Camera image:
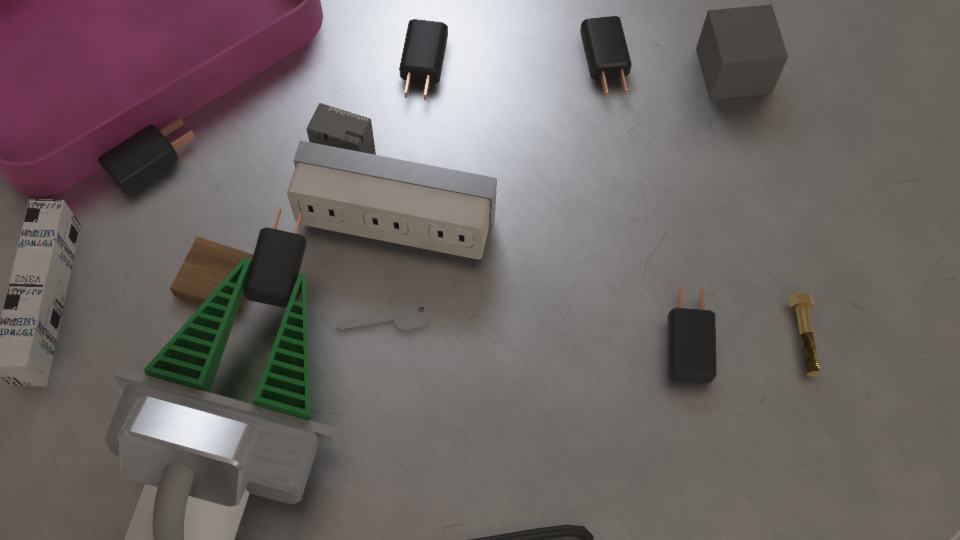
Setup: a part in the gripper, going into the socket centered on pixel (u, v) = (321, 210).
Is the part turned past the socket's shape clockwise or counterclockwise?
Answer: clockwise
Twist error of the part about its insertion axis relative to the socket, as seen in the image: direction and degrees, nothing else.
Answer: clockwise 9°
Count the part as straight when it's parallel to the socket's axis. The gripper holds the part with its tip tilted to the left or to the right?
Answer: The tip is tilted to the left.
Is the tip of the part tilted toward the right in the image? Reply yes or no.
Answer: no
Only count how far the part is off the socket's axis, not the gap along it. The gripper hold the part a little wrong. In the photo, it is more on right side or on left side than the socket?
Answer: Left side
